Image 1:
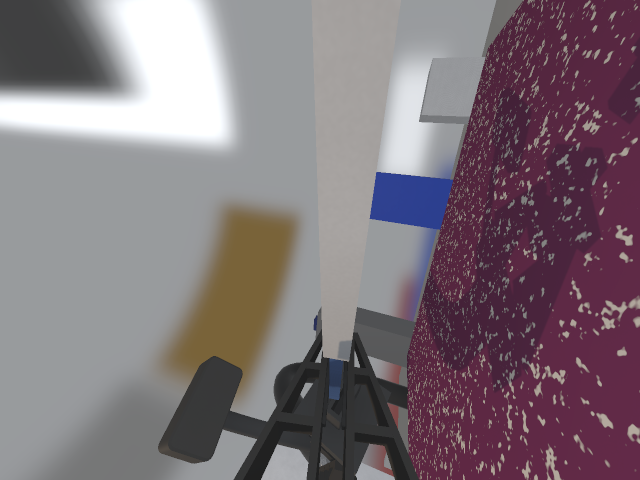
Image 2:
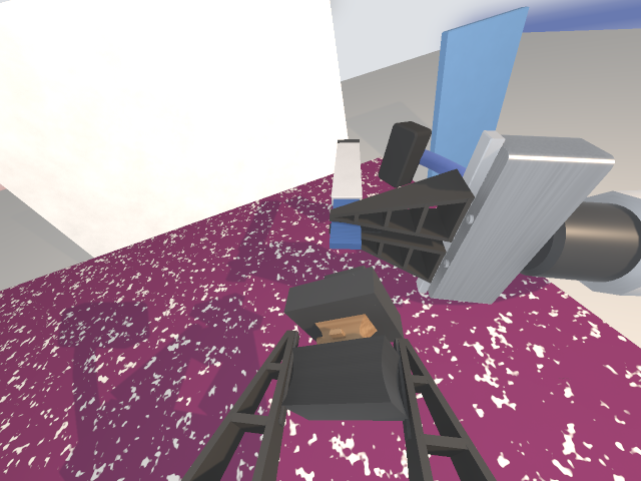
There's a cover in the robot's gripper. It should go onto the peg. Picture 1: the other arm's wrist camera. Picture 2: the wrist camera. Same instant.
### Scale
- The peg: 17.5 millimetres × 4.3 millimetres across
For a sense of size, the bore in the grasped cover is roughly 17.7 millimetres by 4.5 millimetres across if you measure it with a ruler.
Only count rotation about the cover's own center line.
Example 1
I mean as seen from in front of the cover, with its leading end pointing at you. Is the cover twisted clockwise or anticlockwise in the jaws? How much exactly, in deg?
Clockwise, 25.3 deg

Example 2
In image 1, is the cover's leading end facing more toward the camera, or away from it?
Toward
